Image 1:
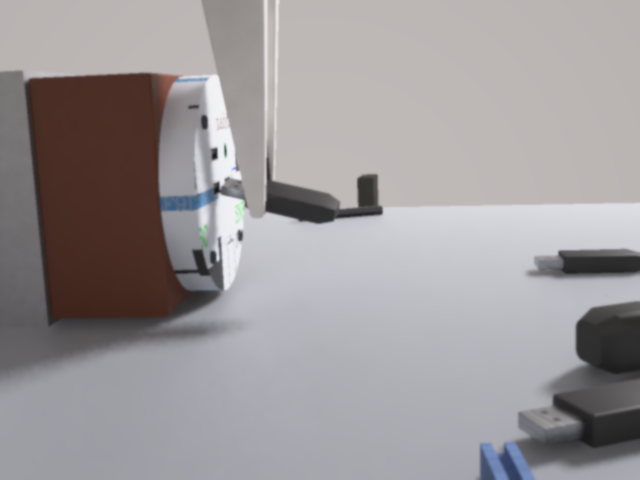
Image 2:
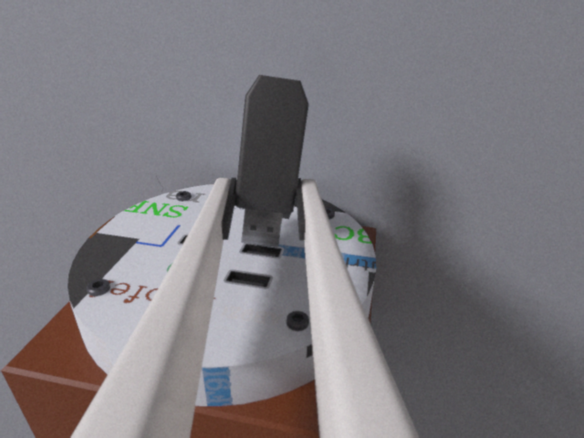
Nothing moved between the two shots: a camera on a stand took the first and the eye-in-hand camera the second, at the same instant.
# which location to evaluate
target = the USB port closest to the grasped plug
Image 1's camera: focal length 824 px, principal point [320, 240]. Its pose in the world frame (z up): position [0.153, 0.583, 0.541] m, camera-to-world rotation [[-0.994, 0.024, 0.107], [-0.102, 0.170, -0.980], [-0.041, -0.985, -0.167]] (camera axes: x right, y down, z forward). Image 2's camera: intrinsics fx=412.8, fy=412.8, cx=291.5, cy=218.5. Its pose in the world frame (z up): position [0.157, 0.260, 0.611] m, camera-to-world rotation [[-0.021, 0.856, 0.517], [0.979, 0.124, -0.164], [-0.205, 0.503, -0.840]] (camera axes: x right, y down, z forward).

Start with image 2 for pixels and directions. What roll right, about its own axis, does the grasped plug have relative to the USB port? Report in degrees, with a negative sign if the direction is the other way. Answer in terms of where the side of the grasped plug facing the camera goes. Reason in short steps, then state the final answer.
Across its tip, its midline runs from [241, 240] to [278, 244]
Matched to the USB port, that would run from [242, 239] to [278, 246]
So it's rolled about 13° right
Answer: 13

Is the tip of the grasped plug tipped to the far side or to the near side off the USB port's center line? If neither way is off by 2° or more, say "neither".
Near side

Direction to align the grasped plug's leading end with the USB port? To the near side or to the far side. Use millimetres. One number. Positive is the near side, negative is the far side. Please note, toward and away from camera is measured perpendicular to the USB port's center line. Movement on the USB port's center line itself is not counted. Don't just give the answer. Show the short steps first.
Image 2: tip at [259, 242], USB port at [261, 250]
Image 1: tip at [224, 186], USB port at [216, 188]
Let g be the gap along the axis, d the offset away from image 2's camera, and s the offset to the right in image 2
s ≈ -0.5 mm
In image 2 it looks 2.5 mm out along the axis: 0.81 g + 0.58 d = 2.5
In image 1 it looks -0.8 mm across the axis (down is positive): 0.93 d + 0.37 s = -0.8
Solving: g = 3.6 mm, d = -0.7 mm
Answer: -0.7

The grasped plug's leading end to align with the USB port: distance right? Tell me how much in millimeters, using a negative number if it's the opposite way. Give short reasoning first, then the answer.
Tip at [259, 242], USB port at [261, 250]
Gap along the axis ≈ 3.5 mm
Pushed straight in, it lands at [260, 251]
Its miss has a component of 1.6 px left
Scale that way ≈ 3.07 px/mm
Offset = 1.6 / 3.07 = 0.5 mm
Answer: 0.5
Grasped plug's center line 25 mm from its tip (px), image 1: [279, 198]
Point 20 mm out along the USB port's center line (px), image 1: [261, 186]
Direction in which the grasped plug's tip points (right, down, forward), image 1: [-0.97, -0.22, 0.13]
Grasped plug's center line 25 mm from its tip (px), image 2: [269, 166]
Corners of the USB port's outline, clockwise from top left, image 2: [245, 243], [282, 248], [278, 257], [240, 252]
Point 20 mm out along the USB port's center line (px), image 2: [260, 196]
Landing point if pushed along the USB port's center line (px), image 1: [216, 186]
